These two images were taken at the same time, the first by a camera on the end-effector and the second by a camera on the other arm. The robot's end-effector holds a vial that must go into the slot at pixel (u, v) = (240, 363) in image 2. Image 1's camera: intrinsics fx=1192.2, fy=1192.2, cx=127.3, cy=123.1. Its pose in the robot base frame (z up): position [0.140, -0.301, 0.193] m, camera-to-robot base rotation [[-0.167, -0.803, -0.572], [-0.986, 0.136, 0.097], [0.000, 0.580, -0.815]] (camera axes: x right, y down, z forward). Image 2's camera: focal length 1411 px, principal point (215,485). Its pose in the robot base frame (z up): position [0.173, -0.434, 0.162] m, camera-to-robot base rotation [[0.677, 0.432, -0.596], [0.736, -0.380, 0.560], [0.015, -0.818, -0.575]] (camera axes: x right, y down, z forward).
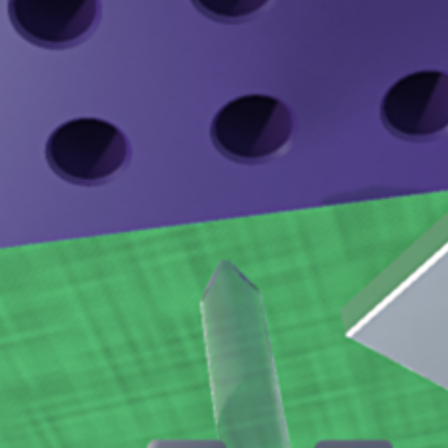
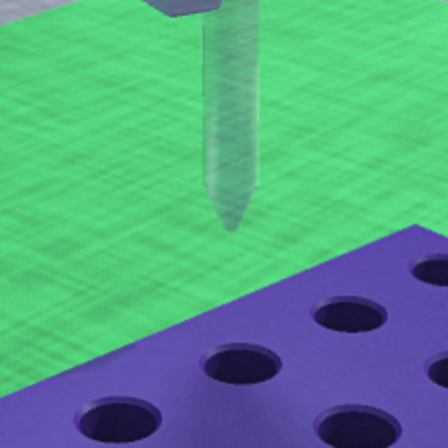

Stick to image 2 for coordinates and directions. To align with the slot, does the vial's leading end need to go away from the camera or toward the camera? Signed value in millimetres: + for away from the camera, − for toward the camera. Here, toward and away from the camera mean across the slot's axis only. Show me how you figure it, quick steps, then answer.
Image 2: tip at (230,228), slot at (240,363)
Image 1: tip at (225,265), slot at (254,129)
Let g be the gap along the axis, d the offset away from image 2's camera, and s the offset to the right in image 2
s ≈ -2.1 mm
In image 2 it looks 20.7 mm out along the axis: 0.87 g + 0.5 d = 20.7
In image 1 it looks -6.7 mm across the axis (right is positive): -0.7 d - 0.71 s = -6.7
Solving: g = 17.1 mm, d = 11.7 mm
So: -11.7
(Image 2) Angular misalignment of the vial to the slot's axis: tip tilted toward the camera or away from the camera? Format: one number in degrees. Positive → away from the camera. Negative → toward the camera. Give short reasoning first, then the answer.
Tip at (230,228)
30 mm back along its center line: (230,36)
If it were straight, that would be at (235,33)
The difference has a component of 2.5 px toward the camera
At about 2.21 px/mm, that's 2.5 / 2.21 = 1.1 mm
Its back end leans asin(1.1 / 30) = 2° that way, so its tip points away from the camera
So: +2
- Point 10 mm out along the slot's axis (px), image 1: (260,172)
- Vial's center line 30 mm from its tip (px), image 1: (252,433)
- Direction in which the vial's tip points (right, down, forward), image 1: [-0.04, -0.56, 0.83]
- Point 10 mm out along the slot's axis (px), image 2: (242,305)
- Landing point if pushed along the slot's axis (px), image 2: (228,326)
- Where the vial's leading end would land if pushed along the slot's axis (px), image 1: (217,188)
